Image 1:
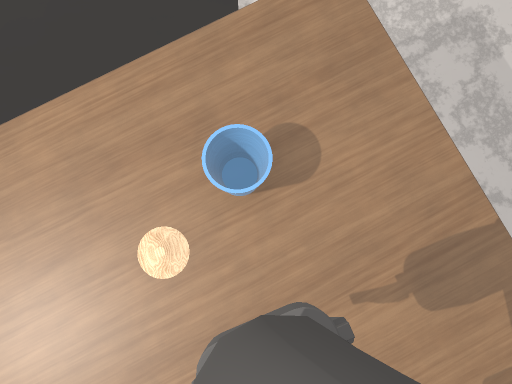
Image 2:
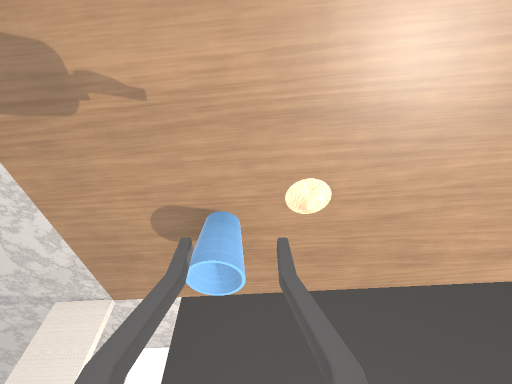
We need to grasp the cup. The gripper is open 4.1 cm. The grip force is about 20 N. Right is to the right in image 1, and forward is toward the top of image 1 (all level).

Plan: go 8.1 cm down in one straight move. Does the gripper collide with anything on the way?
No.
